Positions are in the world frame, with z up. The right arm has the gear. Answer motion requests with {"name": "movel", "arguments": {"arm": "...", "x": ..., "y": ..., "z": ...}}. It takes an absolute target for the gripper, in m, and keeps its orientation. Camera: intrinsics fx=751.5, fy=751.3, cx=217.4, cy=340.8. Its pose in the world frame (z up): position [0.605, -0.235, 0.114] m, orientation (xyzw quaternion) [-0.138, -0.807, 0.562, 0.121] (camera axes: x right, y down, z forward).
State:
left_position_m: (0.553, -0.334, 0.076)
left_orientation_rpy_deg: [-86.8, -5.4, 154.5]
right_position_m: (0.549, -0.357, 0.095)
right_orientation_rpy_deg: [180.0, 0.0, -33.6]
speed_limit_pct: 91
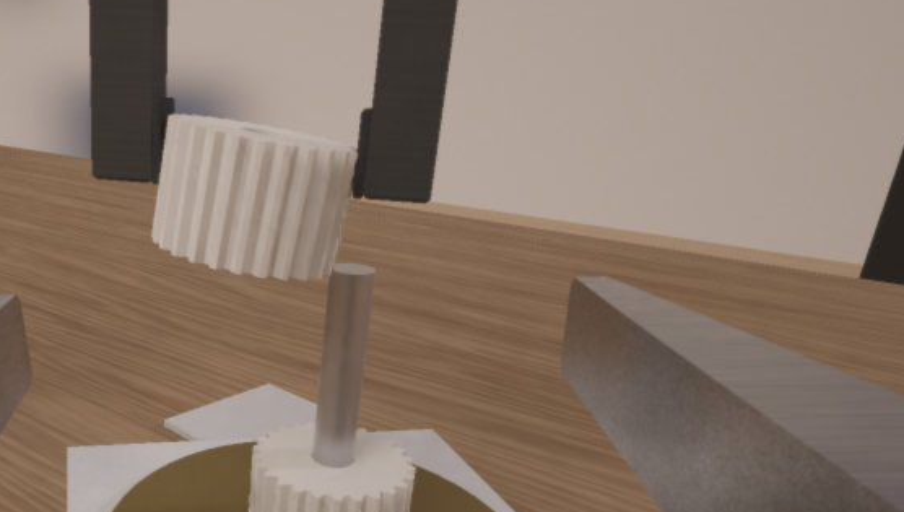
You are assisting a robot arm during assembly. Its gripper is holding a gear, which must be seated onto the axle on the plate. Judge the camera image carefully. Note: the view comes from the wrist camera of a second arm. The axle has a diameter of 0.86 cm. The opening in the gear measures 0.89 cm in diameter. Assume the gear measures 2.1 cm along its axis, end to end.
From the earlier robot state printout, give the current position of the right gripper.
(0.549, -0.357, 0.095)

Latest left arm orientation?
[-86.8, -5.4, 154.5]
